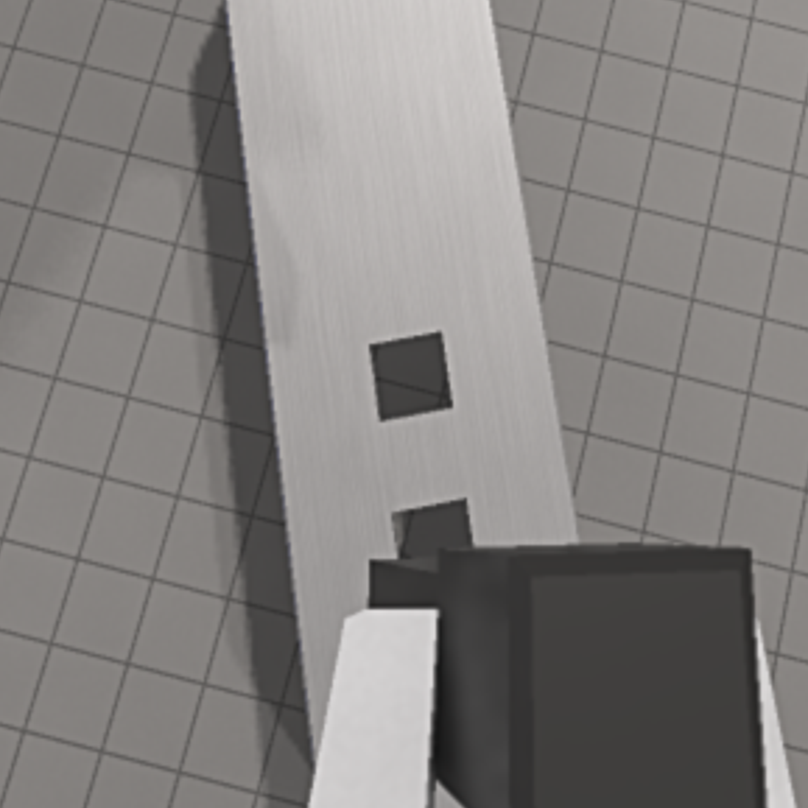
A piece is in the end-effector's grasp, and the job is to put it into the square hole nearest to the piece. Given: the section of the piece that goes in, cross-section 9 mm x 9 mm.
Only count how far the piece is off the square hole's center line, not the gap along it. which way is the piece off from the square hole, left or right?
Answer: left

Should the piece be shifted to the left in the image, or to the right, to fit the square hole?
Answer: It should be shifted to the right.

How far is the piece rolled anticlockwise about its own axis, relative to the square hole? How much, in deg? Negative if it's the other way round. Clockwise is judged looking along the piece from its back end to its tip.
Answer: -10

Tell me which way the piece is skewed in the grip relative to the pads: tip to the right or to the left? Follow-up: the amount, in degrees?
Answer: 12° left

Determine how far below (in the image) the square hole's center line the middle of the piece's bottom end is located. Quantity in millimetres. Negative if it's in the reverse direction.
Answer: 0.5

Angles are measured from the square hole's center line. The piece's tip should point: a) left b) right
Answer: b

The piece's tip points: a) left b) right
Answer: a

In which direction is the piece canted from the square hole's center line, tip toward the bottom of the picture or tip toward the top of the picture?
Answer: down
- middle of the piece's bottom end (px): [414, 609]
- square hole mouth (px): [434, 546]
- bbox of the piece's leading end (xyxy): [366, 557, 460, 664]
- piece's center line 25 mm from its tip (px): [453, 624]

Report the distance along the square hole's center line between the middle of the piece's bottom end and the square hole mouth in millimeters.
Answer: Unclear from nearly end-on: roughly 33 to 55 mm. A side view would help.
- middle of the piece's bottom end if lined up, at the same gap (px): [426, 604]
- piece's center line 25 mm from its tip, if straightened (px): [404, 665]
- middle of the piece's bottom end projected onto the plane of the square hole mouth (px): [424, 550]
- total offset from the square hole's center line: 1.3 mm
